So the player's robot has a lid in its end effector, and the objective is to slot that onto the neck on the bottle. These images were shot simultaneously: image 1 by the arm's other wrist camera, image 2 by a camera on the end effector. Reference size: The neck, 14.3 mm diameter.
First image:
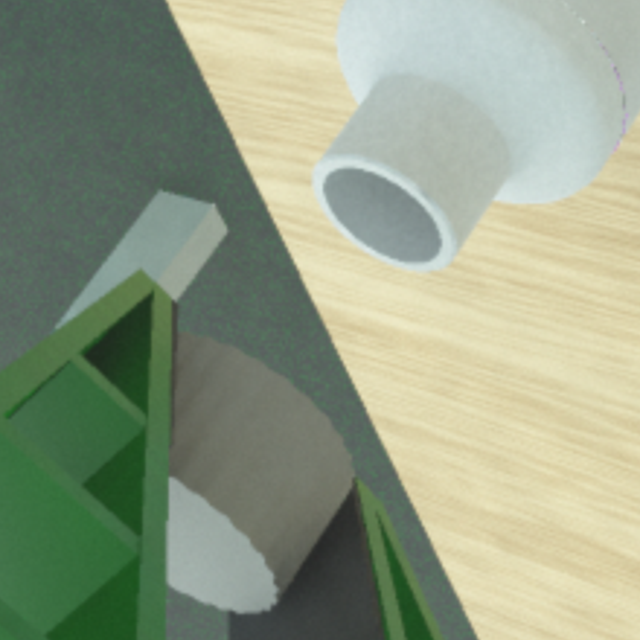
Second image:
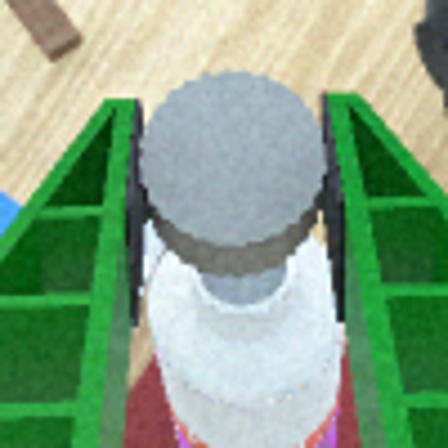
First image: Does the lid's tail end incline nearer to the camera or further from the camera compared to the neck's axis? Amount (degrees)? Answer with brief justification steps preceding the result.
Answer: Leading end at (243, 419)
10 mm back along its center line: (178, 513)
If it were straight, that would be at (176, 515)
The difference has a component of 2.7 px nearer to the camera
At about 3.68 px/mm, that's 2.7 / 3.68 = 0.7 mm
Its tail end leans asin(0.7 / 10) = 4° that way, so its leading end points further from the camera
Answer: 4 degrees nearer

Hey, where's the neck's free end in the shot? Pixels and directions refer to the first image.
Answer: (381, 216)

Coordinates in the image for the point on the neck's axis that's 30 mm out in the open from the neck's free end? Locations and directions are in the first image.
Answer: (191, 489)

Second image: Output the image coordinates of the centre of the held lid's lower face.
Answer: (233, 192)

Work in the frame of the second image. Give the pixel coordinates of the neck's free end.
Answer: (242, 263)

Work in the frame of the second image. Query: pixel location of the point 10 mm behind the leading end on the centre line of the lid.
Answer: (232, 162)

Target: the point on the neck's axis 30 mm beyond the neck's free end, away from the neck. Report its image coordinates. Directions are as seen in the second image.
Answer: (233, 166)

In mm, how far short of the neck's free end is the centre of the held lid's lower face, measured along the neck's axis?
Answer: 22.4 mm

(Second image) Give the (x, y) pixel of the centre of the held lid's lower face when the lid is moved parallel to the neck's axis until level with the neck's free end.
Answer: (239, 262)

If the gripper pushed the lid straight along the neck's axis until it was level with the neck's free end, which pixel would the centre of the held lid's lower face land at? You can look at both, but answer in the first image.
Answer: (383, 219)

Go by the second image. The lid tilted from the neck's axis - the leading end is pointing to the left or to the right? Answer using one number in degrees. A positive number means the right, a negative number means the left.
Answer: -1
